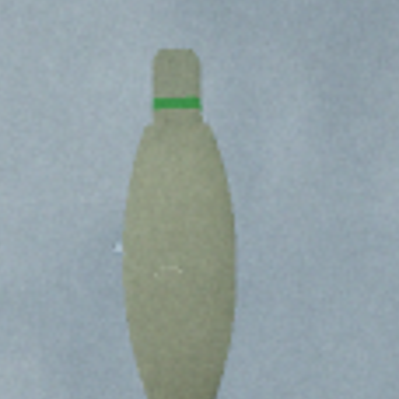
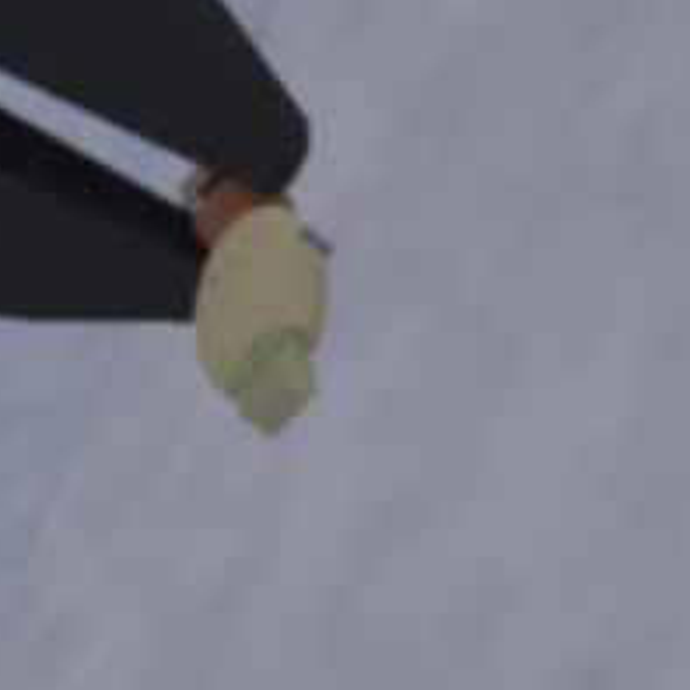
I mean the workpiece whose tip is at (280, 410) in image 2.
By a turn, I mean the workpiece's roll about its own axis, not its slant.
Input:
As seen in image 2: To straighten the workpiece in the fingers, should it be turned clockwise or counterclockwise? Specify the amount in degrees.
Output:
counterclockwise, 16 degrees
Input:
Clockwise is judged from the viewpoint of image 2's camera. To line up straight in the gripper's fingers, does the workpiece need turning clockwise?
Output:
no
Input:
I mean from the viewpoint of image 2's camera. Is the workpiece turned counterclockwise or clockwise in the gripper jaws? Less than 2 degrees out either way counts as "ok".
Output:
clockwise
